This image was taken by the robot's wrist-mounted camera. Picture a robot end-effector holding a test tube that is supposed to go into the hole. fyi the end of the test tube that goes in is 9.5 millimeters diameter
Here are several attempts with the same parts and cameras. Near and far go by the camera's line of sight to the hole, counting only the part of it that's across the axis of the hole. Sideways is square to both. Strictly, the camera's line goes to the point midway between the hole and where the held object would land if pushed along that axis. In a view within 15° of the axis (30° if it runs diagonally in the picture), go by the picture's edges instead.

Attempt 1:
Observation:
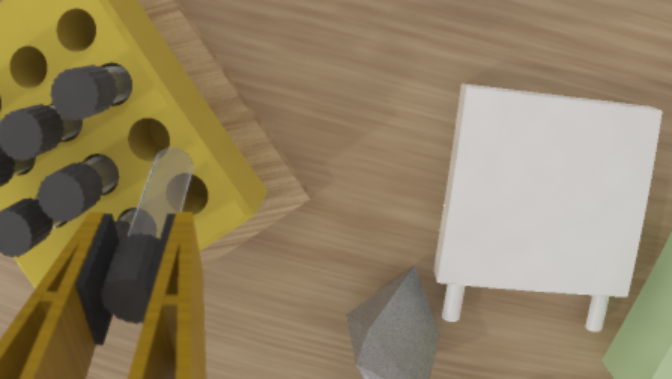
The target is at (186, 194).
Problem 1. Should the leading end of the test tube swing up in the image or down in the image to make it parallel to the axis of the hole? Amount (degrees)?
down, 22.6 degrees
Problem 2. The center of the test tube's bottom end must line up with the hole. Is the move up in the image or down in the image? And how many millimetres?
down, 11 mm

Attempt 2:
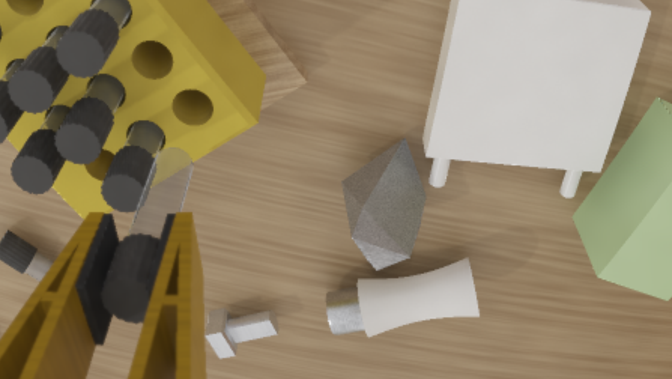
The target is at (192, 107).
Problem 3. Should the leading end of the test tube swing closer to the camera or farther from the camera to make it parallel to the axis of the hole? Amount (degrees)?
0.0 degrees
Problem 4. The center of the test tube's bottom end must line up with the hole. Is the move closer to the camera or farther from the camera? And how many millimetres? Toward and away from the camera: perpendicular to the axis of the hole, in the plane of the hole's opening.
0 mm

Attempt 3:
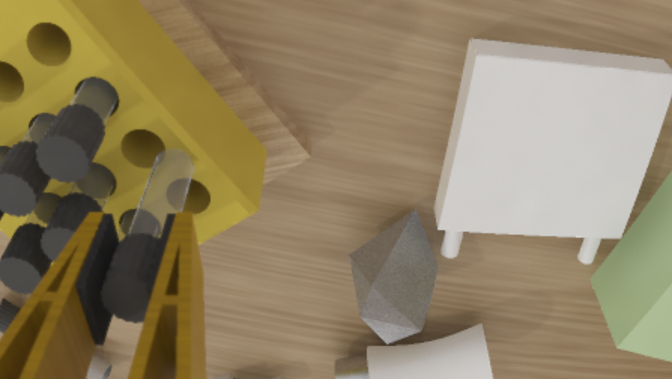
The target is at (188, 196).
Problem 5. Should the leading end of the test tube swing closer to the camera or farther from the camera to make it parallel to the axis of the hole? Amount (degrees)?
closer, 0.8 degrees
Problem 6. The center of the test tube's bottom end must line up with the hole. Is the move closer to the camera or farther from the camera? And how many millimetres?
farther, 11 mm

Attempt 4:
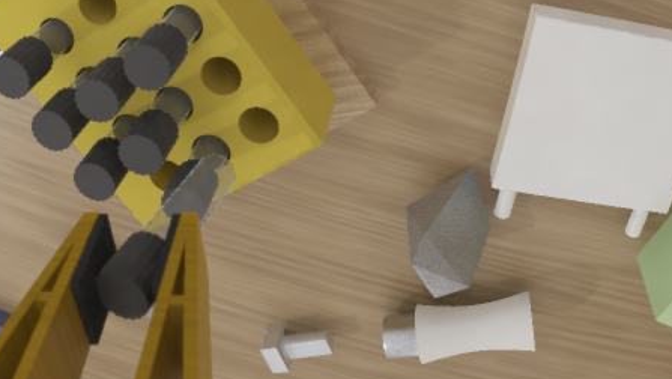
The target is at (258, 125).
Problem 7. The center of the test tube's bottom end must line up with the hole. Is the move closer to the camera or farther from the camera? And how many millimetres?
farther, 2 mm

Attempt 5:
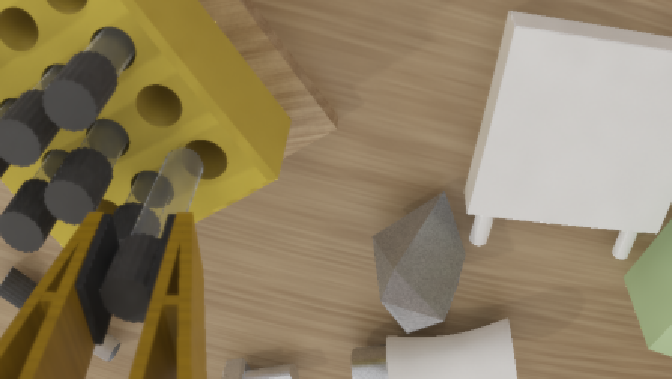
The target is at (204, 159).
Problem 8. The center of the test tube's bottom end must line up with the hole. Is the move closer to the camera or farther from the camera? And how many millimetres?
closer, 2 mm
